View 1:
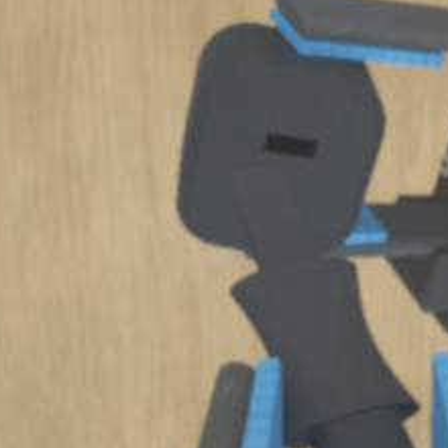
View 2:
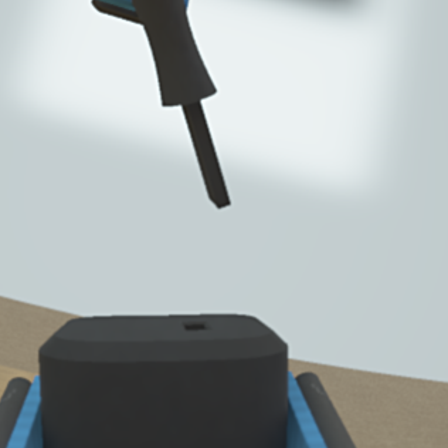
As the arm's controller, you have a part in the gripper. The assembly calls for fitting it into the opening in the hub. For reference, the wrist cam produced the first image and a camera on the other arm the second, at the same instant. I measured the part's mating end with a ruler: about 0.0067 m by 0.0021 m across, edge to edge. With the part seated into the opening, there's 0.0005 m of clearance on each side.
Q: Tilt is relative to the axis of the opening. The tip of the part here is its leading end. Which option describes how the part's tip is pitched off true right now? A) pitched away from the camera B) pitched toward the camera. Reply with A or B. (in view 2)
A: A
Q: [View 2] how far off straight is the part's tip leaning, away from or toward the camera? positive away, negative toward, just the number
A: +20°
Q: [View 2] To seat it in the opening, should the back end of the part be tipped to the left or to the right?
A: right
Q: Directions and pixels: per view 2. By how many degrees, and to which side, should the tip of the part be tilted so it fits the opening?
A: 15° to the left
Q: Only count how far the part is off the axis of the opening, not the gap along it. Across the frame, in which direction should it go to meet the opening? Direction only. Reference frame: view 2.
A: left
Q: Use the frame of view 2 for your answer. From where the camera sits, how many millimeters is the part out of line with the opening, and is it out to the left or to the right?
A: 3.8 mm, to the right
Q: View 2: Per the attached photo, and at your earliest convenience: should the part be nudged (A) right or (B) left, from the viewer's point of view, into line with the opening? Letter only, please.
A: B
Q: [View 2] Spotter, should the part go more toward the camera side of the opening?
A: Yes
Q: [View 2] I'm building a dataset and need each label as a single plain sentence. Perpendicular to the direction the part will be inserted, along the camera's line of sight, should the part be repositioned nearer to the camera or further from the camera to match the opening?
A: It should be repositioned nearer to the camera.
